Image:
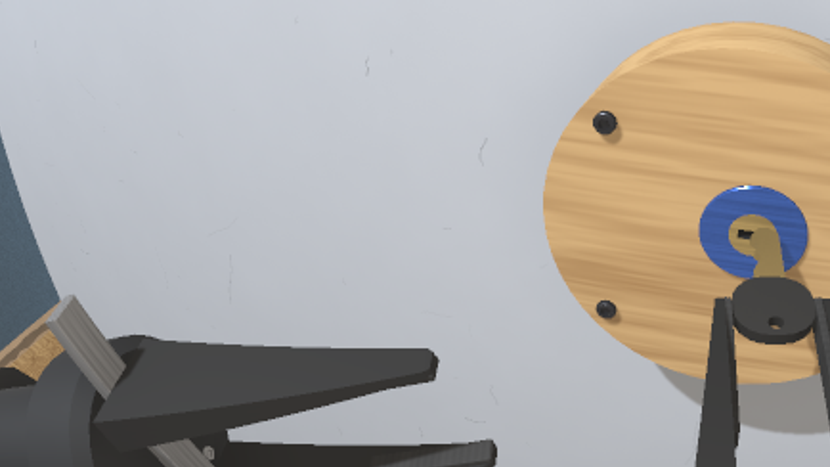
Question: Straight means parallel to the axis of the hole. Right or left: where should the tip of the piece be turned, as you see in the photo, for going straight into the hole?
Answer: right

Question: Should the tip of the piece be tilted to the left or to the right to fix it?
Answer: The tip should be tilted to the right.

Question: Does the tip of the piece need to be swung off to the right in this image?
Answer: Yes.

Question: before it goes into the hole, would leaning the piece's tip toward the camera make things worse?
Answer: yes

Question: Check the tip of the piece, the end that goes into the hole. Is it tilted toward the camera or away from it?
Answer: Toward the camera

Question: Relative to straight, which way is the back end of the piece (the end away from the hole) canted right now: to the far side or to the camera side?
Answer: Far side

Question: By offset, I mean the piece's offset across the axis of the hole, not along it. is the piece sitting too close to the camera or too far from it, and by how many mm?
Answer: too close to the camera, 2.5 mm

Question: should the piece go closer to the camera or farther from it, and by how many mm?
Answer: farther from the camera, 2.5 mm

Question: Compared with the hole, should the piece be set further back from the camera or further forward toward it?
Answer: Further back

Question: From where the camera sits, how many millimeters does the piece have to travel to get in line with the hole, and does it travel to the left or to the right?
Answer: 2.5 mm, to the left
